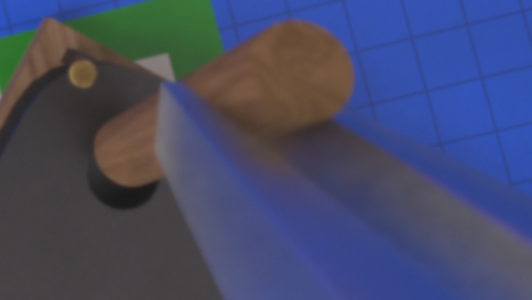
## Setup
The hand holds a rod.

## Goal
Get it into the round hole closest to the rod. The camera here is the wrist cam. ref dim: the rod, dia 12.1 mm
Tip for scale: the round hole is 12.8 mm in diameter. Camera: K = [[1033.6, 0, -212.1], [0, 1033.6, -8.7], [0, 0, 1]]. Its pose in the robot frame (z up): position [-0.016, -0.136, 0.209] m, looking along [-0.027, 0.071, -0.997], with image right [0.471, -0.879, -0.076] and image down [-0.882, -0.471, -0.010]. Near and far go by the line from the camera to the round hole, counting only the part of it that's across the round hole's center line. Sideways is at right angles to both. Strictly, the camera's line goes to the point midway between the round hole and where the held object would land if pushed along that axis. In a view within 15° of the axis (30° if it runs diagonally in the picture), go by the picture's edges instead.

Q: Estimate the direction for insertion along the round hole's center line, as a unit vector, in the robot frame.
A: [0.00, 0.00, -1.00]

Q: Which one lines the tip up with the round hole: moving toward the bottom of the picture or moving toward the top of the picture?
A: down

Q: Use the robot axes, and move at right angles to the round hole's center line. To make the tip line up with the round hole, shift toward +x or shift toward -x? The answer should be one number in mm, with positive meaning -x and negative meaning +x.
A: +4

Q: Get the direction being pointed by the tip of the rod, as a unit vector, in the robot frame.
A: [-0.29, -0.07, -0.96]

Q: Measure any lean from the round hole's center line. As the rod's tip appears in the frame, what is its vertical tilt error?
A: Tip tilted down

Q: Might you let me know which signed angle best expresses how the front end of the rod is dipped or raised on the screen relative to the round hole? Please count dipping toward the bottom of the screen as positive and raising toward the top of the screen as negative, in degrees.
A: +16°

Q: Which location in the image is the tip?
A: (129,150)

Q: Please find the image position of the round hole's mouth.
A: (123,174)

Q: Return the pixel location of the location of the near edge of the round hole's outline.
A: (92,154)

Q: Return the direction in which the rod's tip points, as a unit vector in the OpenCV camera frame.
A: [0.00, 0.30, 0.96]

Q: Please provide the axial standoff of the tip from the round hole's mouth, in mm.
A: 4

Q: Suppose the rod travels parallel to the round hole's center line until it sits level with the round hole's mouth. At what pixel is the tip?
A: (123,147)

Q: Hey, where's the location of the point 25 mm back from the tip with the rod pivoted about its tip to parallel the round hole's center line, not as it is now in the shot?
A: (171,175)

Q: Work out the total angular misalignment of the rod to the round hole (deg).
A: 17
